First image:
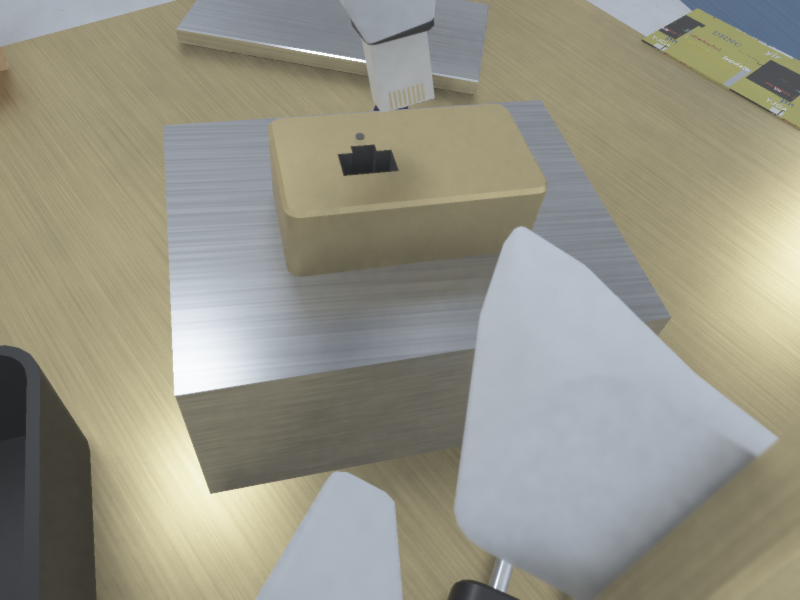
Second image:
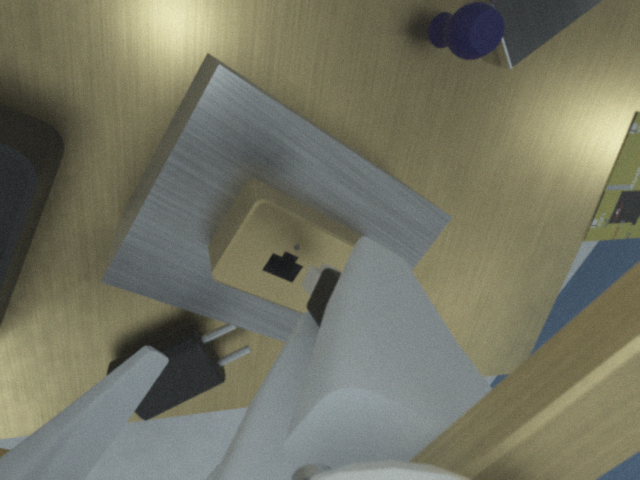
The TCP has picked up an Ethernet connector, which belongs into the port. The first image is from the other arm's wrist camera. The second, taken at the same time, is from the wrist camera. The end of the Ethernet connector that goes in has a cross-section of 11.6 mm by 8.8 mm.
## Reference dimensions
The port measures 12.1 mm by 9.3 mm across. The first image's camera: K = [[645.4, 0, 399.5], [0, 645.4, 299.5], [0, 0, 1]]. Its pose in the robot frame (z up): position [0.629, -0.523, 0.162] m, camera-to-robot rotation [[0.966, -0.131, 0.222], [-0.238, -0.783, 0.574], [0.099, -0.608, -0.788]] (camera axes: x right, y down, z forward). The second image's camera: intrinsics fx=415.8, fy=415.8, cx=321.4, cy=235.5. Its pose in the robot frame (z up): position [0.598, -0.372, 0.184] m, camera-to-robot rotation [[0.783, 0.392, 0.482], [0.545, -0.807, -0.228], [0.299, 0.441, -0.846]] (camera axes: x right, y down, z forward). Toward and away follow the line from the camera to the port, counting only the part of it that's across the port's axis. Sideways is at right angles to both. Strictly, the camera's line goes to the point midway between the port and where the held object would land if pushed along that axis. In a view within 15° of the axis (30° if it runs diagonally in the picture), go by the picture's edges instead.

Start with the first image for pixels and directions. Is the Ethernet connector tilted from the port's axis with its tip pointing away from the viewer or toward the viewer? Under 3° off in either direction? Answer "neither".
toward
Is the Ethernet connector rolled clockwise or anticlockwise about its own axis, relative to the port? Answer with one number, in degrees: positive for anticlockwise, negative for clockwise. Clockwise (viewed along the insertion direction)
+4
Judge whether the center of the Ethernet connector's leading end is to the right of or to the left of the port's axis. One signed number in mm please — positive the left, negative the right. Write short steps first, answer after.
Tip at [403, 100], port at [368, 162]
Gap along the axis ≈ 11.1 mm
Pushed straight in, it lands at [398, 142]
Its miss has a component of 28.2 px to the right
Scale that way ≈ 4.56 px/mm
Offset = 28.2 / 4.56 = 6.2 mm
Final answer: -6.2
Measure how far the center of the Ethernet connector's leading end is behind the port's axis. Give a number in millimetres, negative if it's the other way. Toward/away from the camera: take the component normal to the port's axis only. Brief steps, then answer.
The first image: tip at [403, 100], port at [368, 162]
The second image: tip at [322, 281], port at [283, 268]
Let g be the gap along the axis, d the offset away from the first image's camera, and s the offset to the right in the first image
s ≈ 6.2 mm
In the first image it looks 13.4 mm out along the axis: 0.76 g + 0.65 d - 0.02 s = 13.4
In the second image it looks 9.5 mm across the axis (right is positive): 0.93 d + 0.36 s = 9.5
Solving: g = 11.1 mm, d = 7.8 mm
Final answer: +7.8
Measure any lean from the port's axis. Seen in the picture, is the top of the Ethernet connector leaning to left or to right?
left
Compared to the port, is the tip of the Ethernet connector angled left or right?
Right.
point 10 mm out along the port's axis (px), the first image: [371, 124]
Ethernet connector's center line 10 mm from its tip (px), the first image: [396, 53]
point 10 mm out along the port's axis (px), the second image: [290, 284]
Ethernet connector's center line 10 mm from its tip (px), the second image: [330, 290]
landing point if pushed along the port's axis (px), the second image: [312, 263]
